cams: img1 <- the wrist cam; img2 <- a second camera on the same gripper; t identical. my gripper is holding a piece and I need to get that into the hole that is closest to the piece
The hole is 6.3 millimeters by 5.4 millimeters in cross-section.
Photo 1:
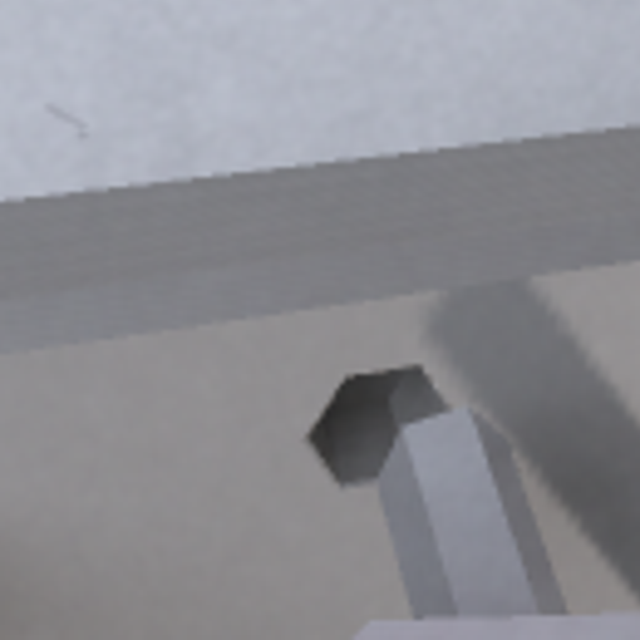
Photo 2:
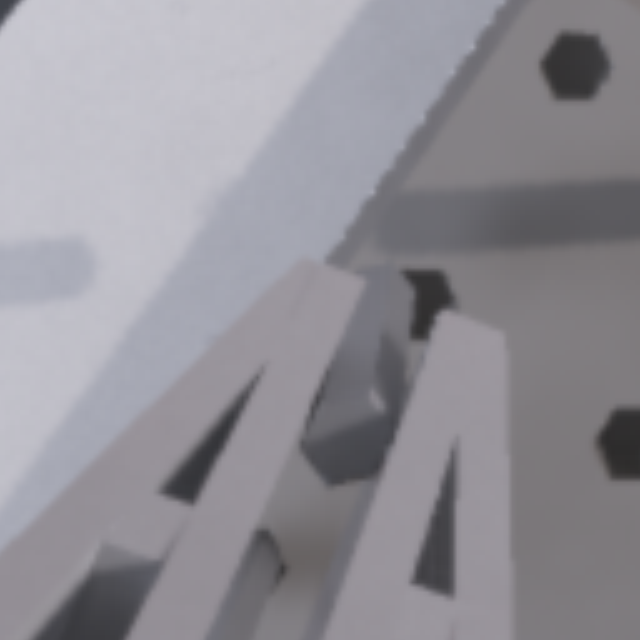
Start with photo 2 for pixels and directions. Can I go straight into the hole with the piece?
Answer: No. Swing the piece's back end 2 degrees left, pivoting on its tip. Turn it 11 degrees clockwise, as seen from its back end. Shift the piece 2.5 mm right and 2.6 mm toward the bottom of the picture. Then slide it straight in.
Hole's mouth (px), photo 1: (380, 426)
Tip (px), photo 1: (440, 456)
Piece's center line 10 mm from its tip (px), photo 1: (487, 603)
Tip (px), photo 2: (377, 297)
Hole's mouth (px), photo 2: (417, 305)
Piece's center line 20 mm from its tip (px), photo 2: (360, 381)
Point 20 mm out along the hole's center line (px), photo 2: (398, 375)
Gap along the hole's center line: 8.8 mm
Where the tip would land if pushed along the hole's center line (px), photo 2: (387, 271)
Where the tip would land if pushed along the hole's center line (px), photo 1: (403, 353)
